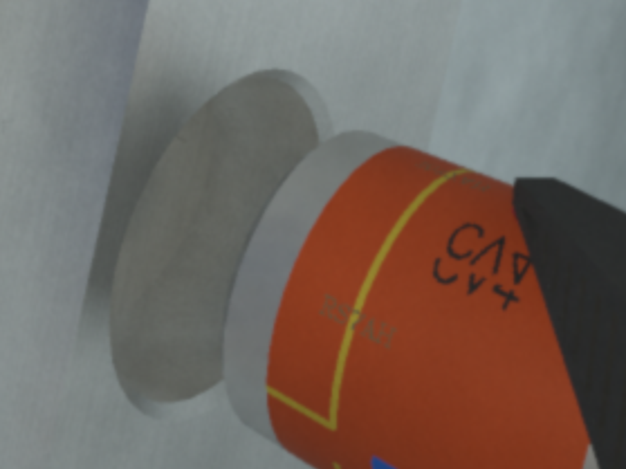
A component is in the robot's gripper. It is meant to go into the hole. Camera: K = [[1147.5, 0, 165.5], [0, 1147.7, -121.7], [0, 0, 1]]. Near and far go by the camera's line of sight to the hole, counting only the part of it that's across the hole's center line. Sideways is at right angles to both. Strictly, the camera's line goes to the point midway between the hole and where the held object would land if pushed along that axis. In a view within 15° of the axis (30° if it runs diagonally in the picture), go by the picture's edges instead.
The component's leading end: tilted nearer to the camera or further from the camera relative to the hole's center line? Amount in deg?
0.0°

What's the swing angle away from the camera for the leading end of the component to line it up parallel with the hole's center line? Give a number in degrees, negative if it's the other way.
0.0

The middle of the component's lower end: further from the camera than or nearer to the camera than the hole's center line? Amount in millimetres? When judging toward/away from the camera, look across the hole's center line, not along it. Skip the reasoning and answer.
nearer, 3 mm

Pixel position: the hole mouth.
[235, 243]

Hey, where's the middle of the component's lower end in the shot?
[309, 273]

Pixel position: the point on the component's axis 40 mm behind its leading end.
[564, 398]

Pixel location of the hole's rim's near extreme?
[147, 200]

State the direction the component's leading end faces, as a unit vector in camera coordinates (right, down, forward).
[-0.74, -0.18, 0.65]

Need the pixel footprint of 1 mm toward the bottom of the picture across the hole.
6.4

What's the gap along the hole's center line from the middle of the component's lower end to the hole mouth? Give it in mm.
16 mm

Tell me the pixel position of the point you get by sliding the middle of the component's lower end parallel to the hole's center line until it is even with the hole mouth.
[229, 234]
